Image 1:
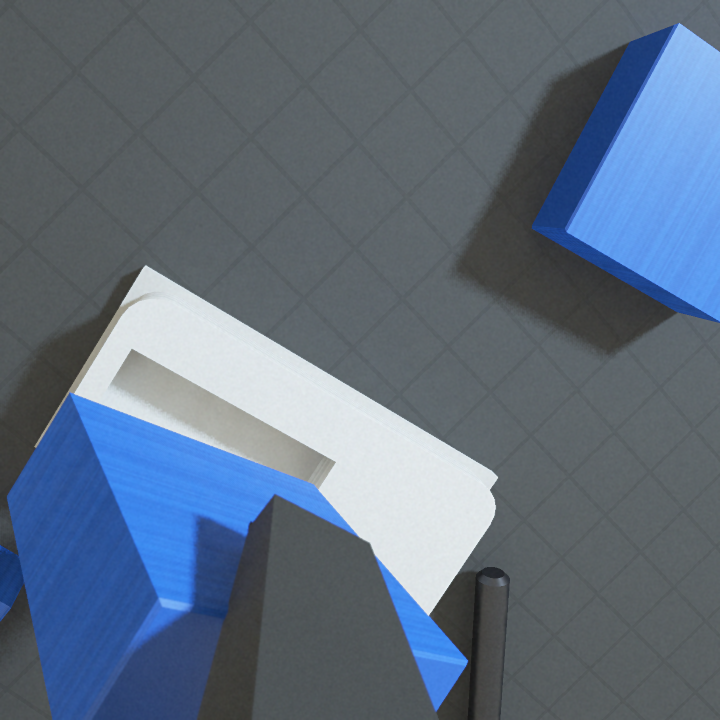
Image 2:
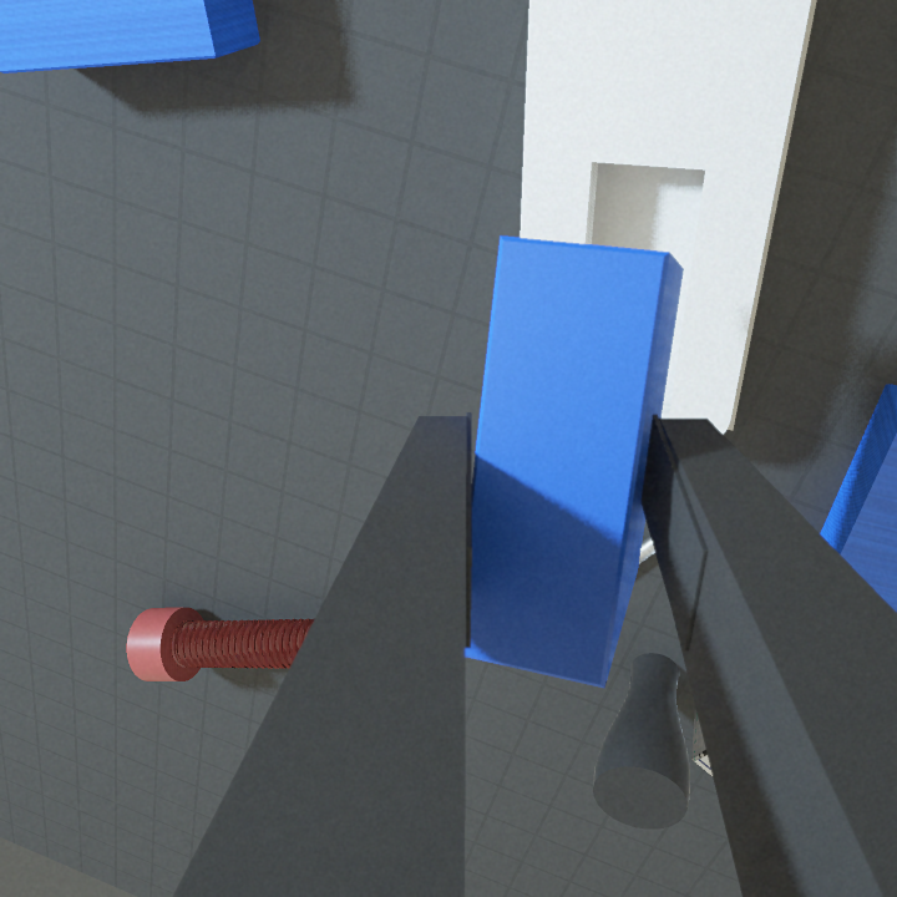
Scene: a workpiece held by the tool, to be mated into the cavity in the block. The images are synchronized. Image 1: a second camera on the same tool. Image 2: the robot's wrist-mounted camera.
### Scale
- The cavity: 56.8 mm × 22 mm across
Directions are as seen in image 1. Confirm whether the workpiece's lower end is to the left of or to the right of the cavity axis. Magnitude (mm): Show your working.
Leading end at [178, 488], cavity at [214, 445]
Gap along the axis ≈ 36.2 mm
Pushed straight in, it lands at [187, 428]
Its miss has a component of 28.9 px left
Scale that way ≈ 4.25 px/mm
Offset = 28.9 / 4.25 = 6.8 mm
Answer: Left, 6.8 mm
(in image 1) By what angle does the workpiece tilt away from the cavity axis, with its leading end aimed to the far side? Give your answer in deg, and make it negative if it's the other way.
-9
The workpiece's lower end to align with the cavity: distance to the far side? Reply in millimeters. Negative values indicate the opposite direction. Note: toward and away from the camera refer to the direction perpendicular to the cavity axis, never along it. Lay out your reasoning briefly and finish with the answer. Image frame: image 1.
Image 1: leading end at [178, 488], cavity at [214, 445]
Image 2: leading end at [603, 415], cavity at [632, 300]
Let g be the gap along the axis, d the offset away from image 1's camera, and s the offset to the right in image 1
s ≈ -6.8 mm
In image 1 it looks 8.1 mm out along the axis: 0.33 g + 0.94 d + 0.05 s = 8.1
In image 2 it looks 21.3 mm out along the axis: 0.39 g - 0.52 d - 0.76 s = 21.3
Solving: g = 36.3 mm, d = -3.8 mm
Answer: 3.8
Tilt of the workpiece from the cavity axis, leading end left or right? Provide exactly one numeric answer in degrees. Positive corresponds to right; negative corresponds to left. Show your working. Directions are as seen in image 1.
Leading end at [178, 488]
20 mm back along its center line: [213, 549]
If it were straight, that would be at [170, 536]
The difference has a component of 43.9 px right
At about 6.18 px/mm, that's 43.9 / 6.18 = 7.1 mm
Its back end leans asin(7.1 / 20) = 21° that way, so its leading end points left
Answer: -21
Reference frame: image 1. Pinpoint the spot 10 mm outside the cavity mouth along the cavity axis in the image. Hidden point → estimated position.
[214, 460]
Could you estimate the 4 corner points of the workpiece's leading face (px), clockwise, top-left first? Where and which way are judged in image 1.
[70, 394], [308, 484], [261, 560], [11, 492]
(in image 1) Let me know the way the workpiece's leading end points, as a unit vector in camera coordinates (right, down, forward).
[-0.50, -0.36, 0.78]
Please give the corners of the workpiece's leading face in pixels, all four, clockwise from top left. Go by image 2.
[570, 261], [680, 272], [635, 565], [533, 546]
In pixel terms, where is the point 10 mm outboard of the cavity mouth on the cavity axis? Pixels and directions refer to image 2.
[627, 319]
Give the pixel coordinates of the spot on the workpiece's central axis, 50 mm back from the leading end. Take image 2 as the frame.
[558, 461]
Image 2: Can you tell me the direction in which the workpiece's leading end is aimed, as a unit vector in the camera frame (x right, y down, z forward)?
[0.28, -0.14, 0.95]
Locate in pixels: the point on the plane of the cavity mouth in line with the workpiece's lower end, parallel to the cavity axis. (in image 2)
[626, 333]
